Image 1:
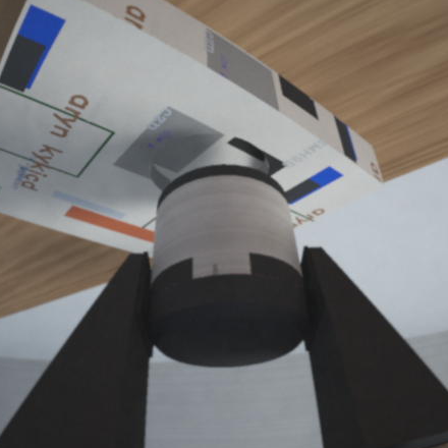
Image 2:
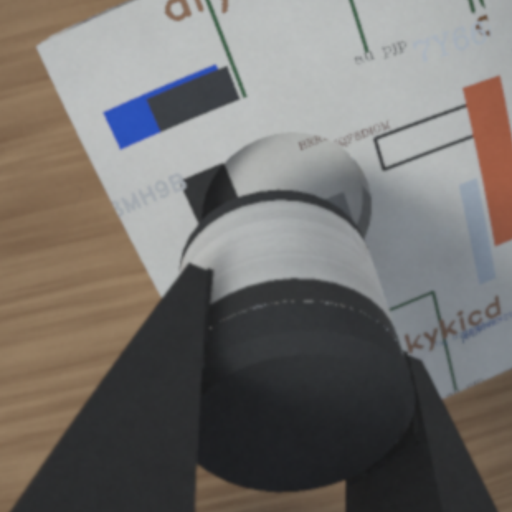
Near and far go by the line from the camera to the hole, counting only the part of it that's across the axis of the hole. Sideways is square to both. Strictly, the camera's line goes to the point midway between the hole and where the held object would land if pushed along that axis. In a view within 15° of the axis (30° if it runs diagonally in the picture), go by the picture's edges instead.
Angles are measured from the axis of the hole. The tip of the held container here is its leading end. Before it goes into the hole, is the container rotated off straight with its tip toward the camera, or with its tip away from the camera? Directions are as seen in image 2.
It's rotated with its tip toward the camera.

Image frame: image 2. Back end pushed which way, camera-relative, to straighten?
Toward the camera.

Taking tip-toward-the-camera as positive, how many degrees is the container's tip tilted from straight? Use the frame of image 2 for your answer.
6.4 degrees

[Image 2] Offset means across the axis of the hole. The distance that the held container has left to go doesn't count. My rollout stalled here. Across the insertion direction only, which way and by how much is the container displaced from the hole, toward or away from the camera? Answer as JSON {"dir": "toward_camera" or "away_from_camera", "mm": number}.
{"dir": "away_from_camera", "mm": 0.8}

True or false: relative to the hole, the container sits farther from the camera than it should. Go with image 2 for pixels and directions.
True

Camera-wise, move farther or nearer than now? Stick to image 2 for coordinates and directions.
Nearer

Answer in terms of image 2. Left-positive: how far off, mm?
6.4 mm

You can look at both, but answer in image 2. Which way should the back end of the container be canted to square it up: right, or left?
It should be canted right.

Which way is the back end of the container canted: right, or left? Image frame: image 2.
It's canted left.

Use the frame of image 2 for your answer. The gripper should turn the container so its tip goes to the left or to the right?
So the tip goes to the left.
